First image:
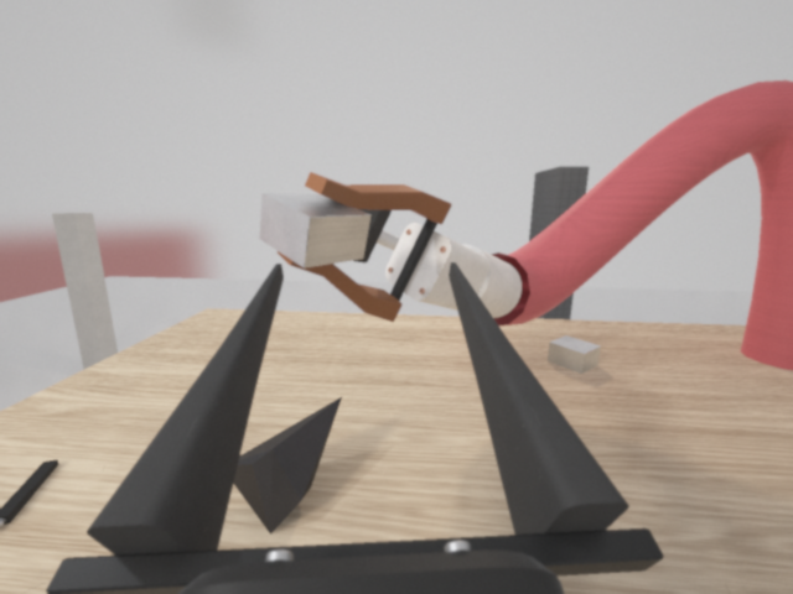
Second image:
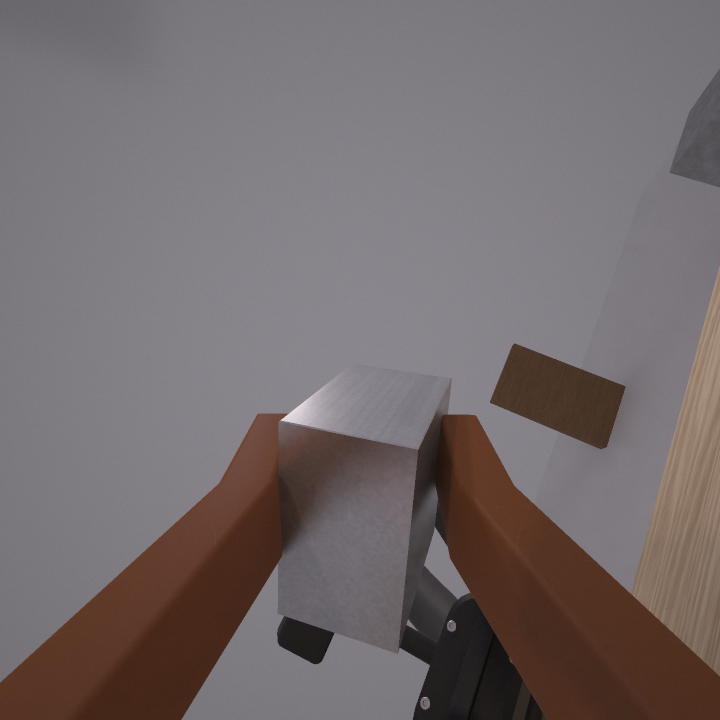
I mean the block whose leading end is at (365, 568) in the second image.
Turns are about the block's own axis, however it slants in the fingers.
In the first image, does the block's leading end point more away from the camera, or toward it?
Toward
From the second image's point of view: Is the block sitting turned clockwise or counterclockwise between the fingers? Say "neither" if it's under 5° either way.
Clockwise
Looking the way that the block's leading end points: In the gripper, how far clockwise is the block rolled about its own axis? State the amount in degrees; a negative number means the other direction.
18
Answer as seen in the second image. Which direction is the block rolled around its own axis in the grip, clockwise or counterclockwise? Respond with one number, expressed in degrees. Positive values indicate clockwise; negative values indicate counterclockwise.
18
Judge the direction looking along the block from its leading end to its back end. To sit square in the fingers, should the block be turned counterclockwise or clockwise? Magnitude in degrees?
Clockwise, 18°
